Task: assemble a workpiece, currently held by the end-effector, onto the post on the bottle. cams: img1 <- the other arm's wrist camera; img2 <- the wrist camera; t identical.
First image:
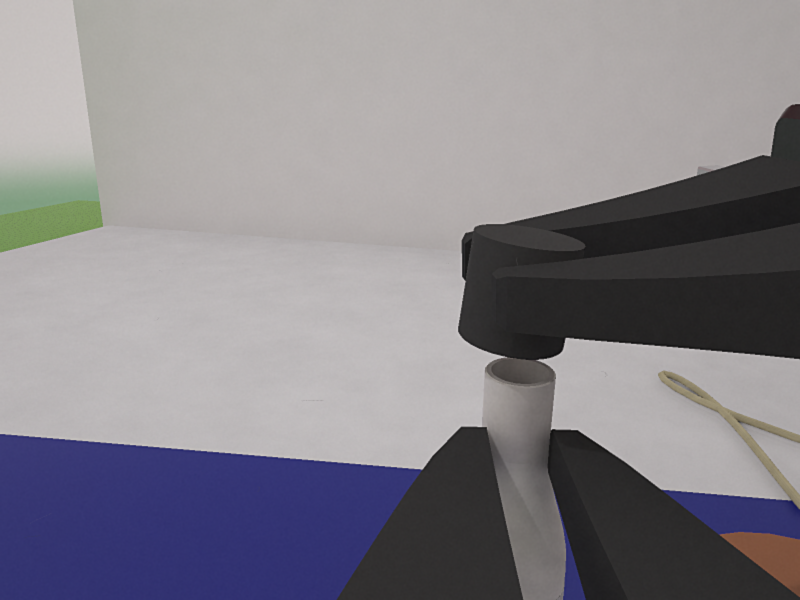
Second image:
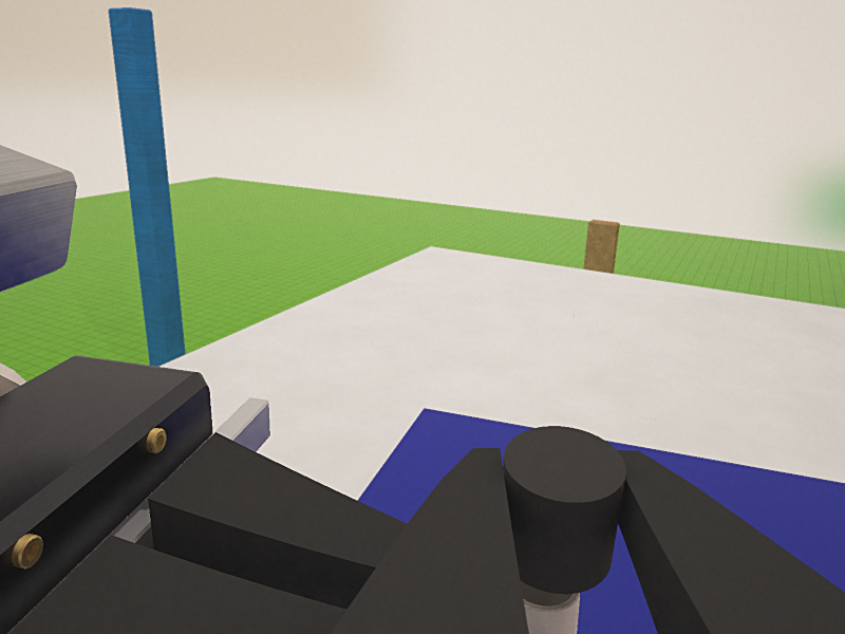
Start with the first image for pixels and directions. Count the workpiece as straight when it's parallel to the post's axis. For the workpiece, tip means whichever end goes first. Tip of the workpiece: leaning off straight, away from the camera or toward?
Toward
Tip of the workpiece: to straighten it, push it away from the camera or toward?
Away
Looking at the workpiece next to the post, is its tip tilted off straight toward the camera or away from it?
Its tip is tilted off toward the camera.
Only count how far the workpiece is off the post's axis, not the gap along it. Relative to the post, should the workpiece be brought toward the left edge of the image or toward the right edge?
It should be brought toward the right edge.
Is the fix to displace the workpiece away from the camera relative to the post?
No
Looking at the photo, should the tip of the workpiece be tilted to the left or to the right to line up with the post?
To the right.
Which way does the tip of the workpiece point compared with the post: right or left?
Left
